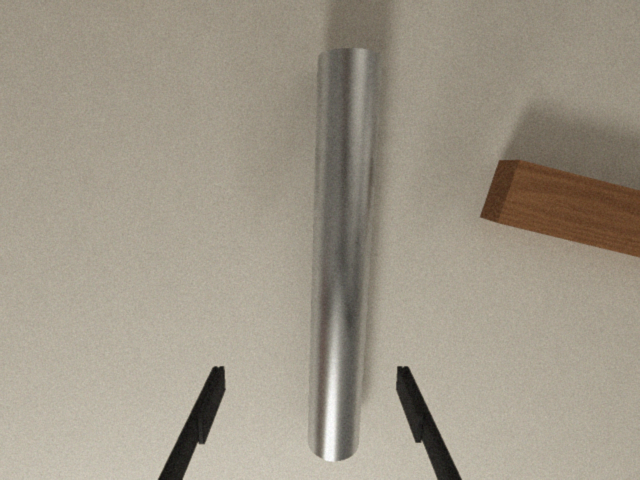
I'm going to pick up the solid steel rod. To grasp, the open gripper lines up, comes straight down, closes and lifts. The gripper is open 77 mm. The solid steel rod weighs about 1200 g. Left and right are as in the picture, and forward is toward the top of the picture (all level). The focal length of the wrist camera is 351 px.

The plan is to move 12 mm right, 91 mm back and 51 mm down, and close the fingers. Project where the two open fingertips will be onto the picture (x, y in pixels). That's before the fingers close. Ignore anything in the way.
(271, 456) and (390, 455)

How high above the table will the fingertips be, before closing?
4 mm

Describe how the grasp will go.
The fingers miss it, and close on air.
